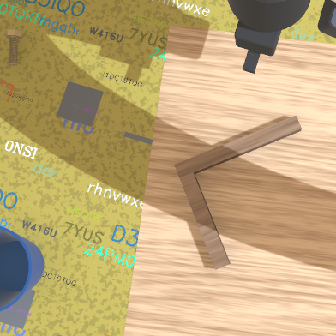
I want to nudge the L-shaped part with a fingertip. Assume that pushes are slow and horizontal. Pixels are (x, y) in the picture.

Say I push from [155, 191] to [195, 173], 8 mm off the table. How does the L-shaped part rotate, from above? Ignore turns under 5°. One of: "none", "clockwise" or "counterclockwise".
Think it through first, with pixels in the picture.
In the picture, it goes mostly right.
The center of mass is at [224, 178].
The push's line passes above the center of mass.
Pushing right, above the center of mass, turns it clockwise.
Answer: clockwise
